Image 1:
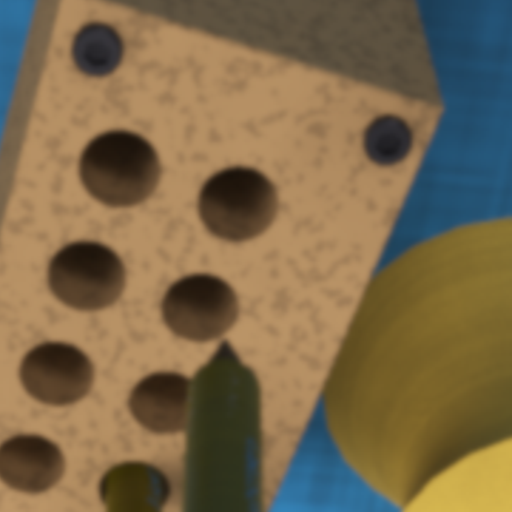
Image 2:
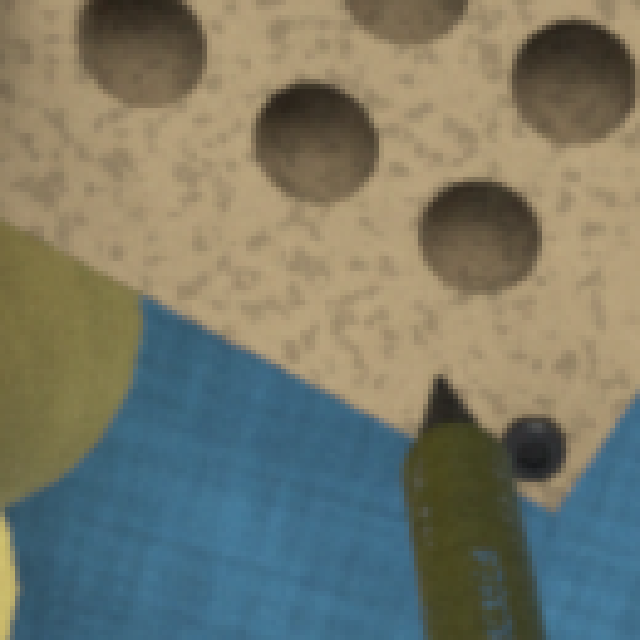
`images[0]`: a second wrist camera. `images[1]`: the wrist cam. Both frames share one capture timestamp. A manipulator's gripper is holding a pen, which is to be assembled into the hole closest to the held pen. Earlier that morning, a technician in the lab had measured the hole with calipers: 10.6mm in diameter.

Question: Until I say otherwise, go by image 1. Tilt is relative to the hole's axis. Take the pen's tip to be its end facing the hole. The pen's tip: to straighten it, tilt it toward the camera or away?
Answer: Toward, by 8°.
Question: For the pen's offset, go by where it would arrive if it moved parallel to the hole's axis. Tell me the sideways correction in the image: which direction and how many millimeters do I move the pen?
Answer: Right, 3 mm
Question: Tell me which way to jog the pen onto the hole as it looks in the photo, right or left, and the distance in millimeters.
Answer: Right, 3 millimeters
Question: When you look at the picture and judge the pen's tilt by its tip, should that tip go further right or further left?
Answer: The tip should go further left.
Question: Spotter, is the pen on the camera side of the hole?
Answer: No
